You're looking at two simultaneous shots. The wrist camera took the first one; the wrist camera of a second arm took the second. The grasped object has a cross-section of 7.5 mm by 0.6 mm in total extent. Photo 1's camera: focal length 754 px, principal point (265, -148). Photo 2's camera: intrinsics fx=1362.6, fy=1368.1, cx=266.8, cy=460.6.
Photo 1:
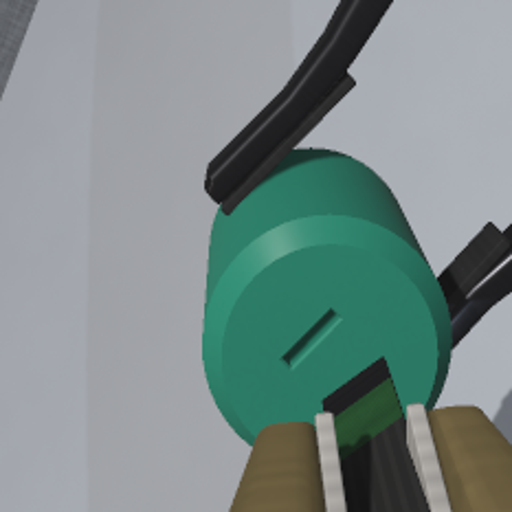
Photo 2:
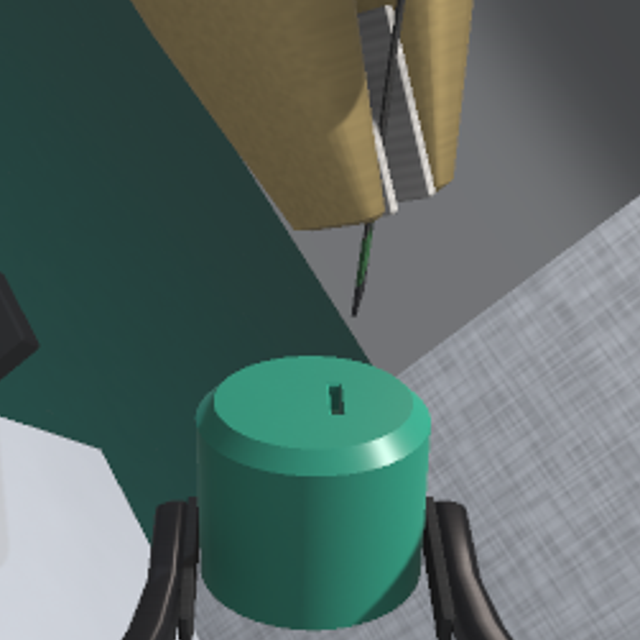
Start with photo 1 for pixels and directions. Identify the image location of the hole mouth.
(311, 339)

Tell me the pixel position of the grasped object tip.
(354, 380)

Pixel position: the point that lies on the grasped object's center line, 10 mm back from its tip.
(369, 443)

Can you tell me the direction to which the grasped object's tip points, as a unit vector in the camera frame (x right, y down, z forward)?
[-0.02, 0.14, 0.99]

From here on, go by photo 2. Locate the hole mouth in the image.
(335, 398)

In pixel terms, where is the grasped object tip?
(357, 303)

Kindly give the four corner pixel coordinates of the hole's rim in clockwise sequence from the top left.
(328, 384), (339, 384), (342, 413), (331, 413)

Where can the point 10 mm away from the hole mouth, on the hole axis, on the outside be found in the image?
(337, 330)

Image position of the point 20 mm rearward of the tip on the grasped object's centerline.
(379, 149)

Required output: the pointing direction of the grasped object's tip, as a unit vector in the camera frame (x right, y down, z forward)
[-0.09, 0.83, 0.55]

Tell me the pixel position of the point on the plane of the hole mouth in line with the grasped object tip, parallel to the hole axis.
(353, 419)

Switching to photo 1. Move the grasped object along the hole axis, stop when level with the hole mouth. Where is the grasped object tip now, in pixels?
(333, 292)

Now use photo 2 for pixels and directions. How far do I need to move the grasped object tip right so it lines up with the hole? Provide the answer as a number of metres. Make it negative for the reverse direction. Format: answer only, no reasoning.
-0.002

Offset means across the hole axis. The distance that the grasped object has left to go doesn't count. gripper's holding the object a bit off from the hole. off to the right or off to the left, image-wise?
to the right

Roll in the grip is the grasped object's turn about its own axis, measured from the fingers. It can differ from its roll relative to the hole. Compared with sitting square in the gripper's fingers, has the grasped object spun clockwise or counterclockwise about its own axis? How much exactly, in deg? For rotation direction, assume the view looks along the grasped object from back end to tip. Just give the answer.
29° counterclockwise

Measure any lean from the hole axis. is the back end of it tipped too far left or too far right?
right

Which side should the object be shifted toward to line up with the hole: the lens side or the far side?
the far side

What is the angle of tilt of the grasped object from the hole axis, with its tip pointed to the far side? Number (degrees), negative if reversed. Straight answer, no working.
3

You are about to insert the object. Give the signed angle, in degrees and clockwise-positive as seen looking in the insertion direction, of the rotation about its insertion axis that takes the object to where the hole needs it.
-11°

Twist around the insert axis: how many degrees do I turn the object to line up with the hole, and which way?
11°, counterclockwise

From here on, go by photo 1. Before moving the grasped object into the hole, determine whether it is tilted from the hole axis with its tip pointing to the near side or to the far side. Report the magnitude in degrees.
6° to the far side

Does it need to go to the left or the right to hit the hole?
left

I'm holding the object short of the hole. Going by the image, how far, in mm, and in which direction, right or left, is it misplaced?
4 mm, right
